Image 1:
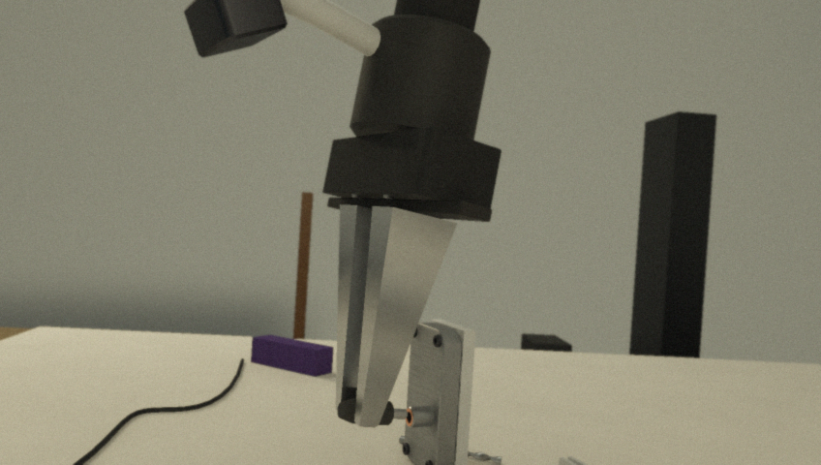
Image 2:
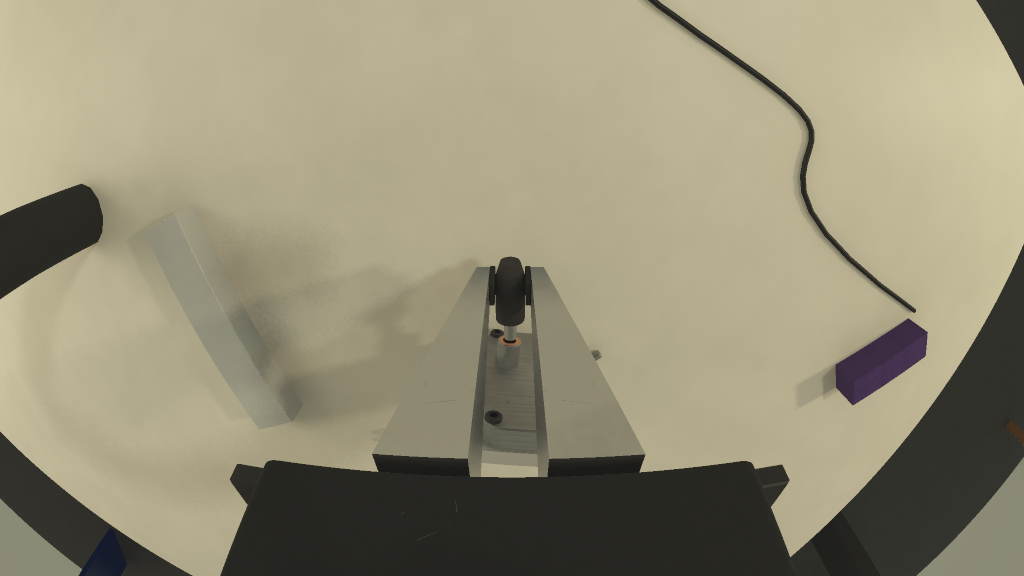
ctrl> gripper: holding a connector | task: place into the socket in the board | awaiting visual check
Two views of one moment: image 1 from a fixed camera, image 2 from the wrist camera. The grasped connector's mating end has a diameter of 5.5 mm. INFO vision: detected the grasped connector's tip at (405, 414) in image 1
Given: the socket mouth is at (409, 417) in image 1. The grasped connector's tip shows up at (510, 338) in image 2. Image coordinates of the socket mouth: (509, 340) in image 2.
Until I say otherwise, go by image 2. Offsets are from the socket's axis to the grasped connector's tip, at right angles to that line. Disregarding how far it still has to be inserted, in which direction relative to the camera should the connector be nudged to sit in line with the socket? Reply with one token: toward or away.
away

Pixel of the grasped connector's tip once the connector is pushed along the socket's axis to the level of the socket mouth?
(509, 342)

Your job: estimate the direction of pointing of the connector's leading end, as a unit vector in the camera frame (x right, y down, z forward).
[0.00, 0.85, 0.52]

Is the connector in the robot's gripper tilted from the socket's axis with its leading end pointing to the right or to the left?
Right

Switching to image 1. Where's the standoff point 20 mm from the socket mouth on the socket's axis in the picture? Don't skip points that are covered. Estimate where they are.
(373, 419)

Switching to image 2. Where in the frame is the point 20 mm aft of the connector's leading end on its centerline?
(510, 300)

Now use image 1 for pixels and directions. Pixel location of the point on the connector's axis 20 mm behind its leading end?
(372, 412)

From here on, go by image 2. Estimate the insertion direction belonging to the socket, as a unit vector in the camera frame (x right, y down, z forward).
[-0.11, 0.92, 0.39]

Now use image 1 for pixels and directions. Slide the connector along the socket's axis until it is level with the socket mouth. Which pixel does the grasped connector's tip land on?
(409, 414)

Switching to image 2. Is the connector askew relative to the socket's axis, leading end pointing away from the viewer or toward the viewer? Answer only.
Away

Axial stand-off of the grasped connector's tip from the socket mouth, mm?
2.0 mm

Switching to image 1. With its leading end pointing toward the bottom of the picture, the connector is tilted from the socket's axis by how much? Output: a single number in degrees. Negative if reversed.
6

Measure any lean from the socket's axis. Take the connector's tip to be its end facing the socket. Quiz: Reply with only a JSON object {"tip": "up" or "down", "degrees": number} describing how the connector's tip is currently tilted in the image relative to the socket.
{"tip": "down", "degrees": 6}
